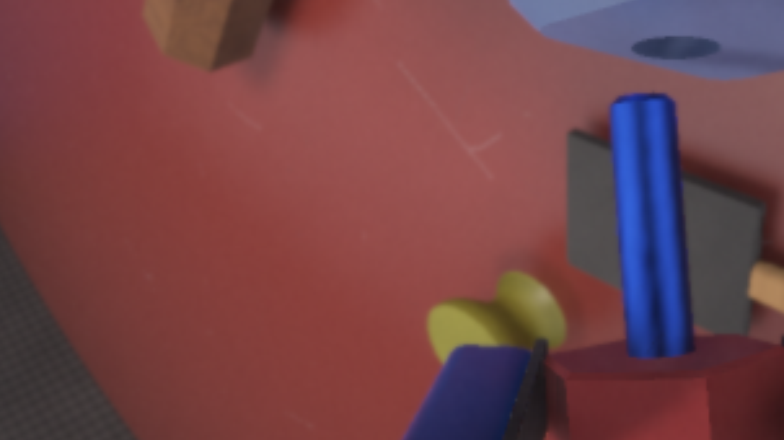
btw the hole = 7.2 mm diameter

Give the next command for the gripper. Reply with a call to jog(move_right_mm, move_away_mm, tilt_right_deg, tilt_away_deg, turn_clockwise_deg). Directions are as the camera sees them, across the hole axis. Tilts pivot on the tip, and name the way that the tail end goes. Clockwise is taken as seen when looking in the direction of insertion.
jog(2.8, -0.1, -4, -4, 0)
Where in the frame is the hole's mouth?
(676, 48)
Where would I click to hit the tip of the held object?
(641, 96)
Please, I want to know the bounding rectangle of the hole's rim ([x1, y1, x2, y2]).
[631, 36, 721, 59]
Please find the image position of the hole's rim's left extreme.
(630, 48)
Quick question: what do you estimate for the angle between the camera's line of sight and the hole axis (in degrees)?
75
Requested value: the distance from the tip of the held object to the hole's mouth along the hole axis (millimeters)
3.9
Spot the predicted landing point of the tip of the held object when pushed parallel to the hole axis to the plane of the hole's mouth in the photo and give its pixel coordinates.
(641, 49)
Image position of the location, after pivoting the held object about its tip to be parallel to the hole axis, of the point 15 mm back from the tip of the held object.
(643, 287)
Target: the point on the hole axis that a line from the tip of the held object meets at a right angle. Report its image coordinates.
(676, 95)
